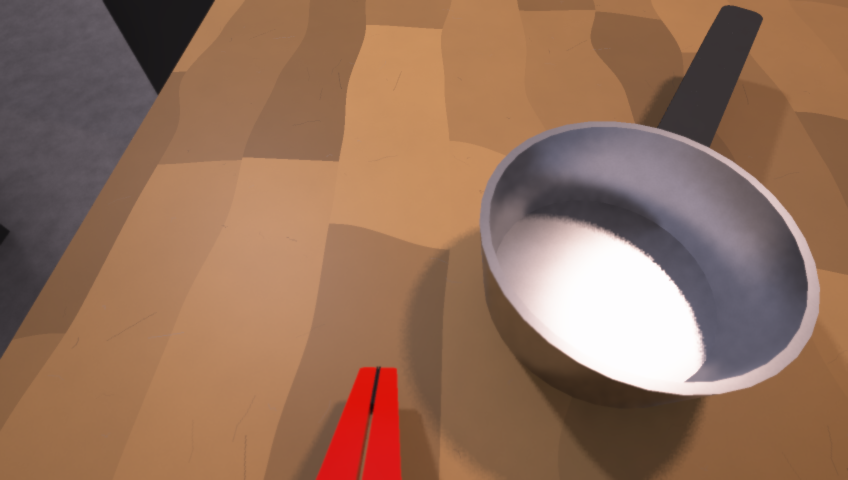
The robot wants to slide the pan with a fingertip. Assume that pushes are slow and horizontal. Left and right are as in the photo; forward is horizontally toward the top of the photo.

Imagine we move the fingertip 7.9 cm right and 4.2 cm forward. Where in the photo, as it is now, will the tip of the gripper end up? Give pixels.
[575, 272]

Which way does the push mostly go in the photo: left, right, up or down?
right

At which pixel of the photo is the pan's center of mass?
[623, 248]

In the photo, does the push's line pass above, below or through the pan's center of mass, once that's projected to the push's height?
Through it

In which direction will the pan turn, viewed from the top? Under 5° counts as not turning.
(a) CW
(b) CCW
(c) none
c
